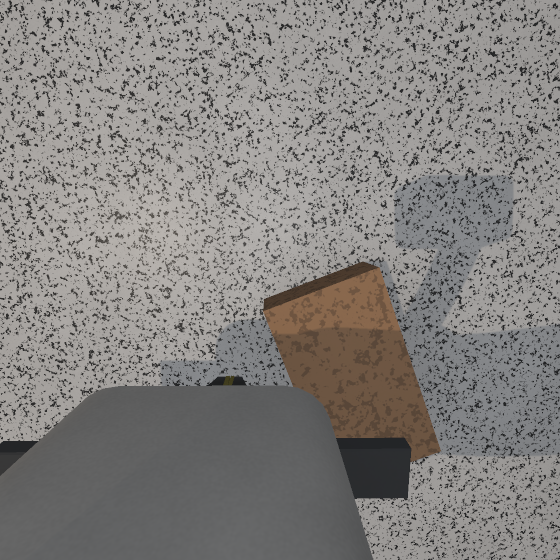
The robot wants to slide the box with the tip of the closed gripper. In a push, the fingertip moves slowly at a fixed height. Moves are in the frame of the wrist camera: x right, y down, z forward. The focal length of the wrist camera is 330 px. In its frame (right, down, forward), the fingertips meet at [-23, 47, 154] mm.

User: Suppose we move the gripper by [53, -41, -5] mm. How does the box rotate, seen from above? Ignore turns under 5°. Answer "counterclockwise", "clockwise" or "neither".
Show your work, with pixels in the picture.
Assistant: The push goes from [230, 380] to [346, 292].
In the picture, it goes mostly right.
The center of mass is at [349, 371].
The push's line passes above the center of mass.
Pushing right, above the center of mass, turns it clockwise.
Answer: clockwise

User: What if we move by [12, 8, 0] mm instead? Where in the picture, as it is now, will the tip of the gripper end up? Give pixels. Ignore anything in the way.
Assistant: [257, 396]

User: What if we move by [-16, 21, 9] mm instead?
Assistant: [200, 417]

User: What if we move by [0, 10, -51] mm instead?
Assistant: [205, 460]

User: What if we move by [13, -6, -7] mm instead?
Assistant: [257, 371]

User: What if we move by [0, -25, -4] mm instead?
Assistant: [229, 328]

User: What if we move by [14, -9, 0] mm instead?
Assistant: [259, 360]

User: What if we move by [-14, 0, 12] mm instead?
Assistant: [207, 372]
